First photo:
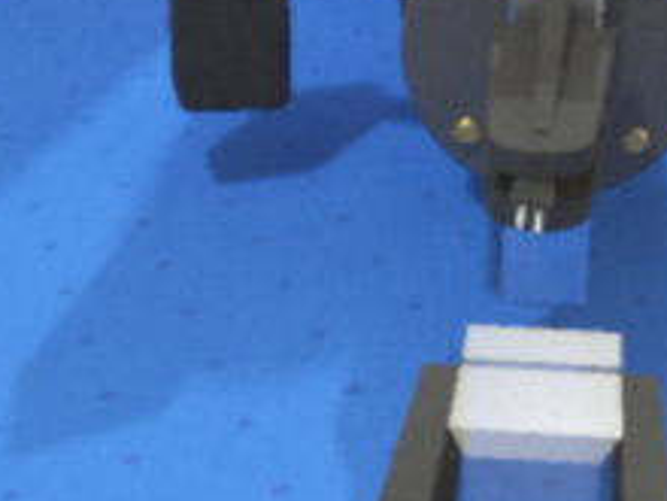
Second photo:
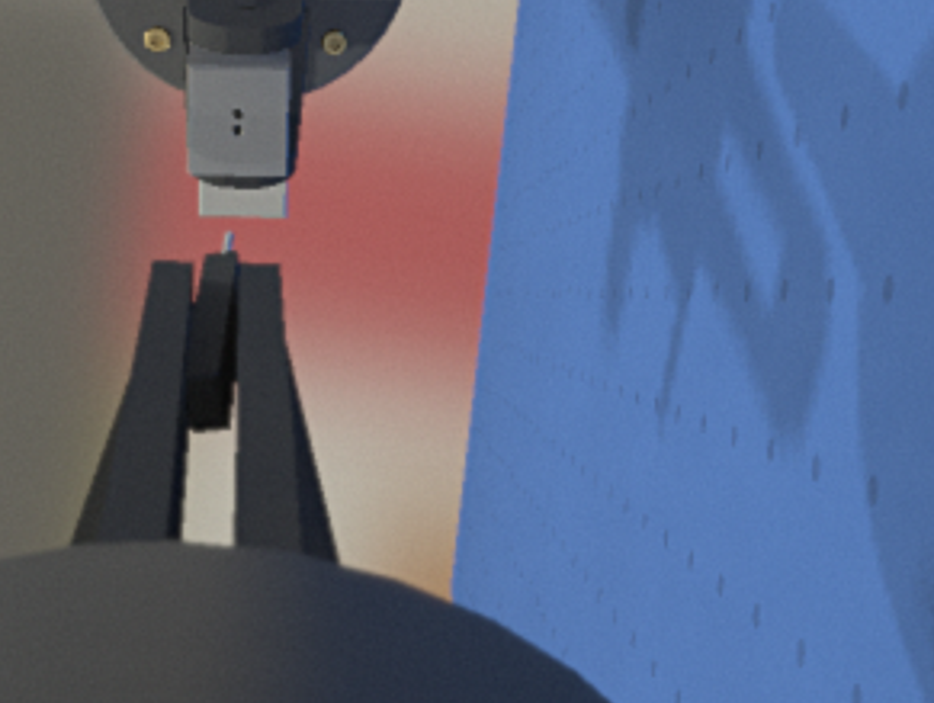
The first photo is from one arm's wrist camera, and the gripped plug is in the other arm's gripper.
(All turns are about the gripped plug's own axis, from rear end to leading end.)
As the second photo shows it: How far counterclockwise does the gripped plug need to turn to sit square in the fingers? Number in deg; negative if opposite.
-12
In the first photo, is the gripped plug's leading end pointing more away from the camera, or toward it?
Toward
